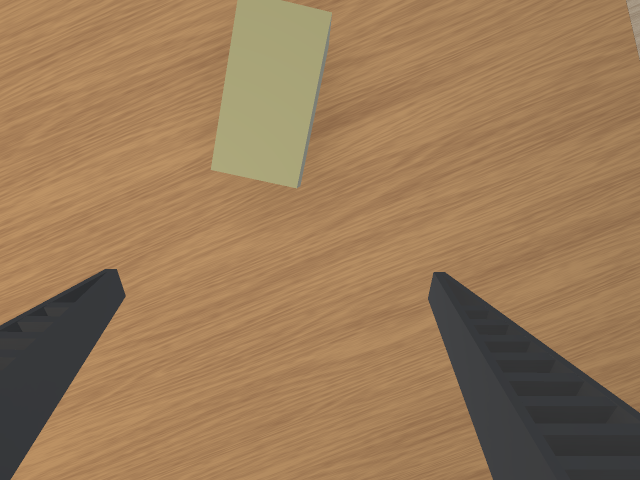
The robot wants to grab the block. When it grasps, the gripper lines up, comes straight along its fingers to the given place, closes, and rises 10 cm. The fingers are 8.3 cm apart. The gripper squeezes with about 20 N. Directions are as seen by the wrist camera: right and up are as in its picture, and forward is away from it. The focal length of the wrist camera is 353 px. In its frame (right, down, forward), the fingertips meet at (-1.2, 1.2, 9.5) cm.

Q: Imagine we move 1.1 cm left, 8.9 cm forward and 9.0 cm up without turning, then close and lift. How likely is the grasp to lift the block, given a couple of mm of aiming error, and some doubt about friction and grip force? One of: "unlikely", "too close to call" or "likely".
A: likely

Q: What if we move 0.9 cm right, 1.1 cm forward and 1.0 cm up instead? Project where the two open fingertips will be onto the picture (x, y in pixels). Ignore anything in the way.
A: (171, 244) and (448, 247)

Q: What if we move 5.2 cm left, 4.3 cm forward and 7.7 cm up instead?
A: (50, 70) and (264, 74)
